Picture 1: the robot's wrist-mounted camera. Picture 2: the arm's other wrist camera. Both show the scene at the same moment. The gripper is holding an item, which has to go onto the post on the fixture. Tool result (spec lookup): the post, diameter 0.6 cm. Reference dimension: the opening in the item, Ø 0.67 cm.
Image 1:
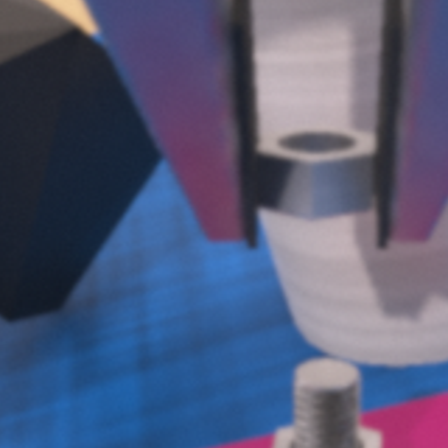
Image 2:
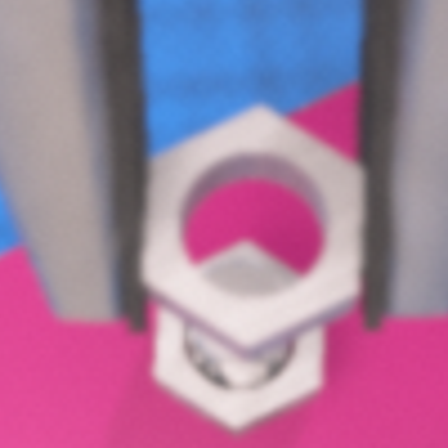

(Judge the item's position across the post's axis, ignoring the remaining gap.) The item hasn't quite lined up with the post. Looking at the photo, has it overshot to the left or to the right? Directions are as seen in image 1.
It has overshot to the left.

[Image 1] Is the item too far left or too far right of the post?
left
